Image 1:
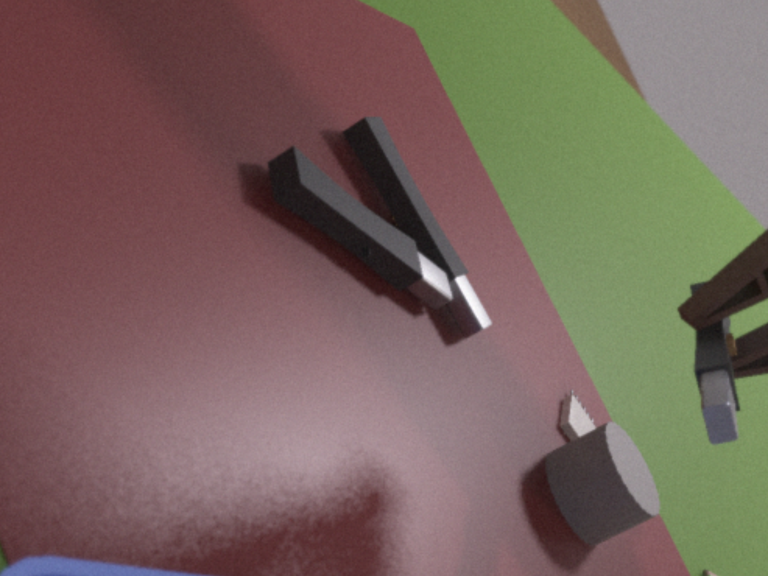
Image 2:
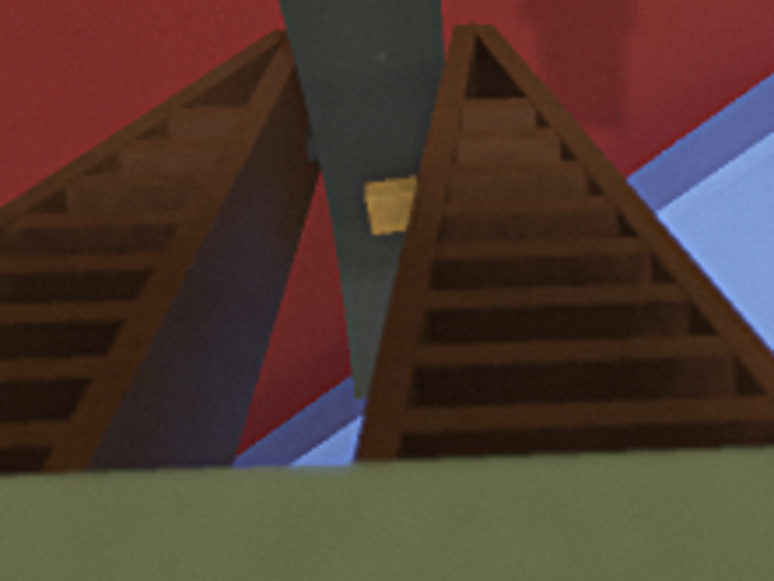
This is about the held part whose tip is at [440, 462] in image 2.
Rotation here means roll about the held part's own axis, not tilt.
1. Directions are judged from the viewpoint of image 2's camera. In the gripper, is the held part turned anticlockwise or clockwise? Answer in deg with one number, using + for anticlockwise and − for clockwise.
+7
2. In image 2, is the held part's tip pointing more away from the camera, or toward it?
away
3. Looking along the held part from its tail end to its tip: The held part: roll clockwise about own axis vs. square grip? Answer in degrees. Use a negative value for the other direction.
-7
